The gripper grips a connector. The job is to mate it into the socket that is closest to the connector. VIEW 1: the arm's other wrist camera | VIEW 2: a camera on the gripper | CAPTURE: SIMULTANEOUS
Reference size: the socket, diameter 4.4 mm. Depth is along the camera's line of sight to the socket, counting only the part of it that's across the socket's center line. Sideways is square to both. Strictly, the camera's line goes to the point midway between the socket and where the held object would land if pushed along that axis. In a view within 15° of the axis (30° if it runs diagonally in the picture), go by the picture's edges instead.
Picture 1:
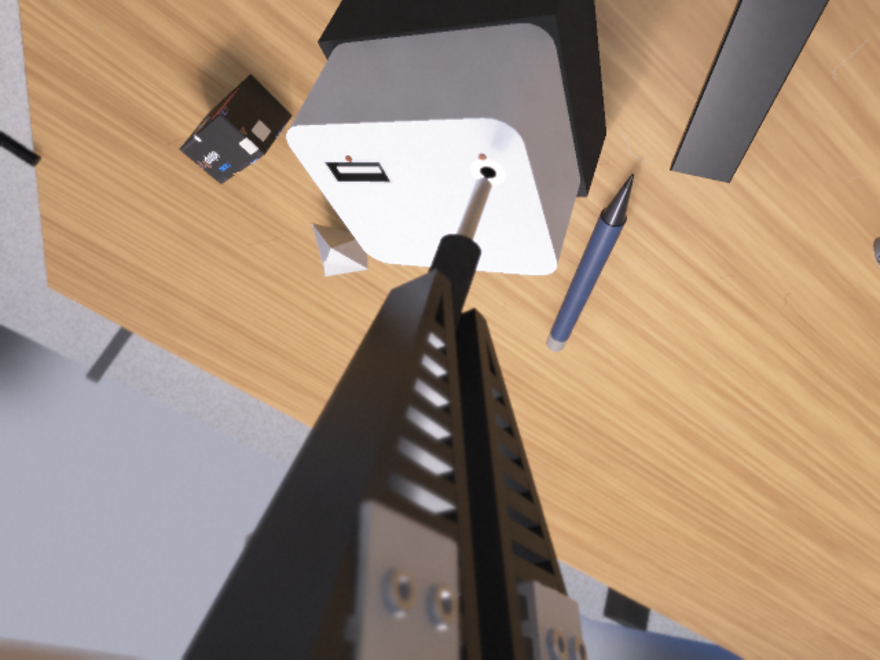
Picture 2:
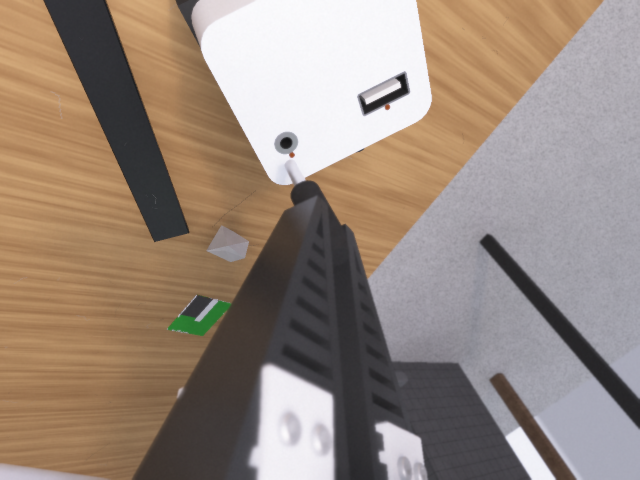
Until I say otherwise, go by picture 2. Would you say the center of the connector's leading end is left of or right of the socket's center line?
left
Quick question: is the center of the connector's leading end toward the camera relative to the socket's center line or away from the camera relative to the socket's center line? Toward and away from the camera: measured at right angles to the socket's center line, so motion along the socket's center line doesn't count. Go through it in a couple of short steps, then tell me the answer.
Picture 2: tip at [289, 163], socket at [286, 143]
Picture 1: tip at [484, 181], socket at [488, 172]
Let g be the gap along the axis, d the offset away from picture 2's camera, and s the offset to the right in picture 2
s ≈ -2.2 mm
In picture 2 it looks 6.4 mm out along the axis: 0.5 g + 0.86 d + 0.01 s = 6.4
In picture 1 it looks 2.2 mm out along the axis: 0.77 g - 0.54 d + 0.33 s = 2.2
Solving: g = 6.4 mm, d = 3.7 mm
Answer: away
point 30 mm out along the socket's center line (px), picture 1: [449, 279]
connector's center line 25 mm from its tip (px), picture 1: [450, 274]
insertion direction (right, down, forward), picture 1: [0.31, -0.86, 0.40]
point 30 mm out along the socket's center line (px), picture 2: [312, 191]
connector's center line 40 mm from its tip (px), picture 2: [329, 239]
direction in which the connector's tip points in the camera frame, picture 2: [-0.31, -0.62, 0.72]
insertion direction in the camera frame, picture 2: [-0.31, -0.62, 0.72]
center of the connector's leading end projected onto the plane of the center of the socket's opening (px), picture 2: [285, 154]
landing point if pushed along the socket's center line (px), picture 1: [492, 160]
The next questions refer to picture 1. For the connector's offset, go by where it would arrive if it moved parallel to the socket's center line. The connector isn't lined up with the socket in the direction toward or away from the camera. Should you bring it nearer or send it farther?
Farther
